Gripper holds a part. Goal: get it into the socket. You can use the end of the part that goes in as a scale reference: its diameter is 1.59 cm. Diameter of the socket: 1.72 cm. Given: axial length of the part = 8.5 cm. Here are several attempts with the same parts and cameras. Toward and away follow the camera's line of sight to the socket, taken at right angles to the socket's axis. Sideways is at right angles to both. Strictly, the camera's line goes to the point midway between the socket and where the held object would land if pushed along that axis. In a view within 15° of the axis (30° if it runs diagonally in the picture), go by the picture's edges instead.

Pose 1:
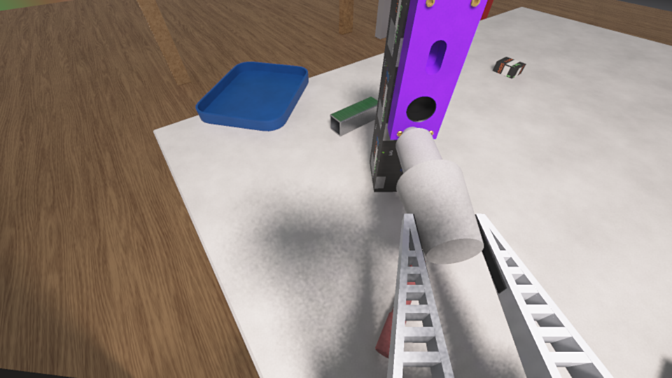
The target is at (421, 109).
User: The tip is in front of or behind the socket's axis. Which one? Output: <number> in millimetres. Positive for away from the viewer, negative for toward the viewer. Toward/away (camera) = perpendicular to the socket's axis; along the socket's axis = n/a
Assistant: 12.8
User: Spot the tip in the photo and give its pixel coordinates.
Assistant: (410, 133)
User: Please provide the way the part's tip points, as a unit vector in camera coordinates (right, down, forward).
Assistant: [-0.04, -0.76, 0.65]

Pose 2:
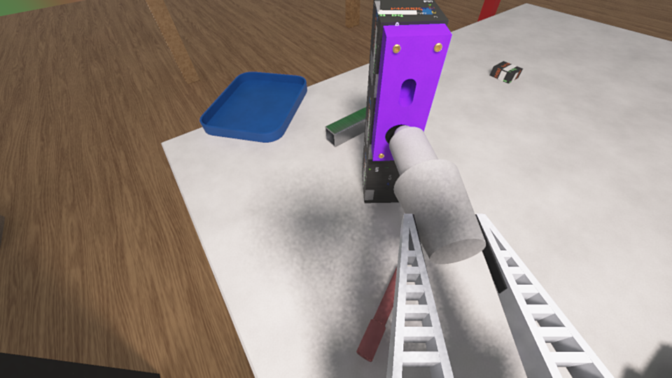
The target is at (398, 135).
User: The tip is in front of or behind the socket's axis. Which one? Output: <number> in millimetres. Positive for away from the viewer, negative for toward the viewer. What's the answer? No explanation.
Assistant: -2.9
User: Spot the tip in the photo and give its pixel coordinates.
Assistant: (402, 132)
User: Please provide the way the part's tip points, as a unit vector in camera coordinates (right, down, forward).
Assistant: [-0.13, -0.77, 0.63]
